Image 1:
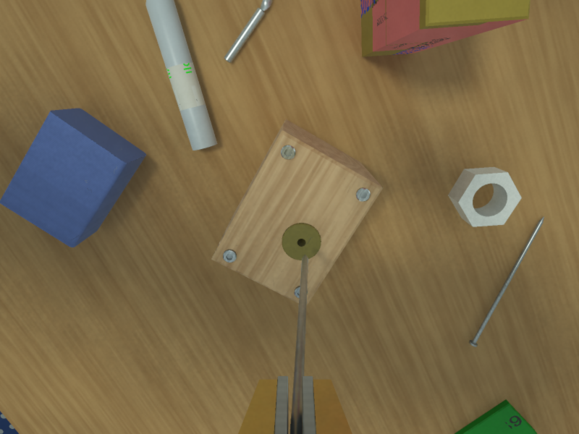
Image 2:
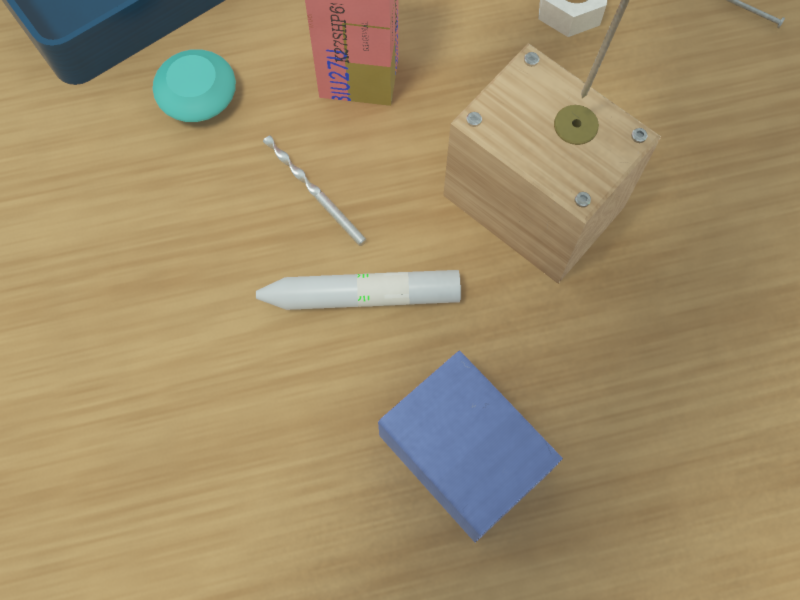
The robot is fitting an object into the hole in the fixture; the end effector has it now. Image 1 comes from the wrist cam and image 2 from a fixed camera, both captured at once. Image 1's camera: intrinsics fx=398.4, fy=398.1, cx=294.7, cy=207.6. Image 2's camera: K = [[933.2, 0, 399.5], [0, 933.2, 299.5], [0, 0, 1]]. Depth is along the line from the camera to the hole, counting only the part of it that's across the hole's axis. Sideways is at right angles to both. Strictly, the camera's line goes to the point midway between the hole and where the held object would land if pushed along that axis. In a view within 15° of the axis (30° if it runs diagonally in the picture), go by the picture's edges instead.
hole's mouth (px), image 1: (301, 242)
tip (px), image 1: (305, 254)
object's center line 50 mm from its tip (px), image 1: (300, 353)
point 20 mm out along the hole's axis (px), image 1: (302, 265)
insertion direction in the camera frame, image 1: [0.00, -0.29, 0.96]
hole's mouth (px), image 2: (576, 123)
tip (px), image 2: (582, 98)
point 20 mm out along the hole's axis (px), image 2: (588, 89)
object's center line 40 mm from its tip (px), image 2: (613, 26)
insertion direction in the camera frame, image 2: [0.00, 0.34, 0.94]
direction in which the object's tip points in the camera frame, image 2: [-0.03, 0.29, 0.96]
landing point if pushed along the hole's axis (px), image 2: (574, 120)
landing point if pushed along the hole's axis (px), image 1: (304, 240)
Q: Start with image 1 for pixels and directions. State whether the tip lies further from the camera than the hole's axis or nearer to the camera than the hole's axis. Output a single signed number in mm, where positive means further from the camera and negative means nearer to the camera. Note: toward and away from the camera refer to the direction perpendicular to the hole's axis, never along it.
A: -0.8
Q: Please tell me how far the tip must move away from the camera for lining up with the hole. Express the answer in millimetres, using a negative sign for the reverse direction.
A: 0.8
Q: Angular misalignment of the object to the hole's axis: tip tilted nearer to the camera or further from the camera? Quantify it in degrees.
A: nearer, 2 deg
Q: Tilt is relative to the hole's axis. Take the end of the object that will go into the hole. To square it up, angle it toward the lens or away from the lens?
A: Away from the lens
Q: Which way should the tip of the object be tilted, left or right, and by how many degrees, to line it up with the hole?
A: Left, 3 degrees
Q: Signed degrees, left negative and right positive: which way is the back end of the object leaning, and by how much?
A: -3°
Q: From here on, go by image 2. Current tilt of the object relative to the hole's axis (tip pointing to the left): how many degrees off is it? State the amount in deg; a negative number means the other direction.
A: 3
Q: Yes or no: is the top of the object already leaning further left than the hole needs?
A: no
